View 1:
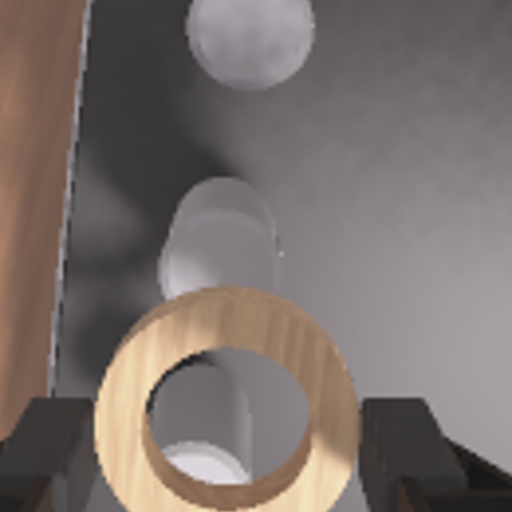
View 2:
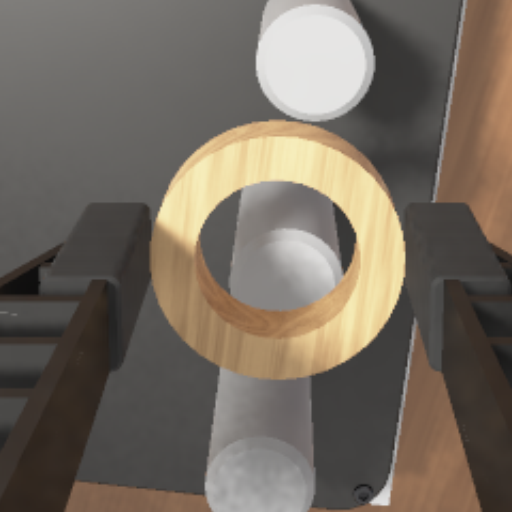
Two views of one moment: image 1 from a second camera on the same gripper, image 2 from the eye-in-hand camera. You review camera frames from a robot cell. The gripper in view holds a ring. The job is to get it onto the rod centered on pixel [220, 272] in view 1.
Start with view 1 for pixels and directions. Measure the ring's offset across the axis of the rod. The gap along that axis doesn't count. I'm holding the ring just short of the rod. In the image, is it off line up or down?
down

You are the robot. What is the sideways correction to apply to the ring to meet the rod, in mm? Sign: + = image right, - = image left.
-1.3 mm

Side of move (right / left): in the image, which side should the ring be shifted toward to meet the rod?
Left
